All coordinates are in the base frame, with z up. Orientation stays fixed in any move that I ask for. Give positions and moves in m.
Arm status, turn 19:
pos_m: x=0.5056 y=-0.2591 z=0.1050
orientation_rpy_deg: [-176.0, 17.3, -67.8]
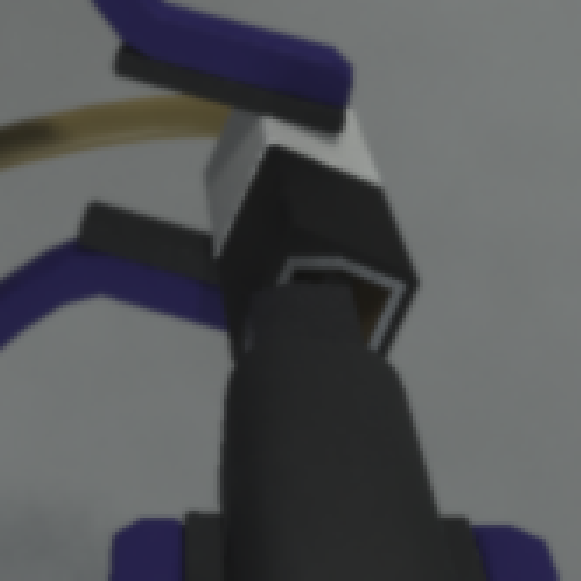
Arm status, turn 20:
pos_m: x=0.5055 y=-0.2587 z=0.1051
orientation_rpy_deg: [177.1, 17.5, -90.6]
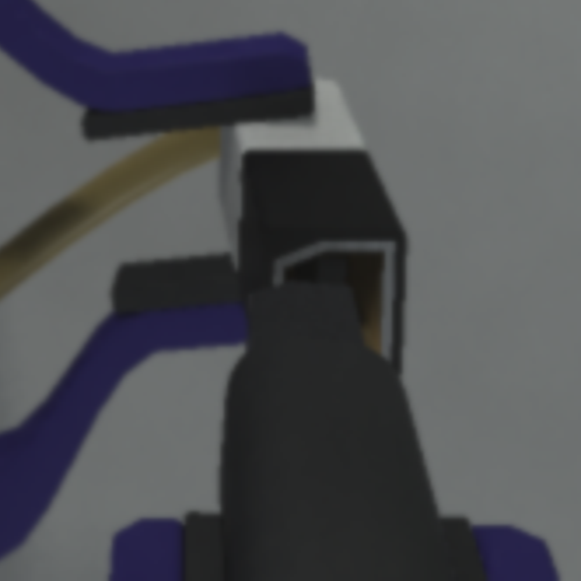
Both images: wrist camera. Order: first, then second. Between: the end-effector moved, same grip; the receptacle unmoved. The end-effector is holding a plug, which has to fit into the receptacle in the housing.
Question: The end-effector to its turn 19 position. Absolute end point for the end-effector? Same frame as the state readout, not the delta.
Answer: x=0.5056 y=-0.2591 z=0.1050

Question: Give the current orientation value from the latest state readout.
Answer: [177.1, 17.5, -90.6]

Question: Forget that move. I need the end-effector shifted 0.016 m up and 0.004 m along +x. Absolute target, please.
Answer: x=0.5095 y=-0.2587 z=0.1211
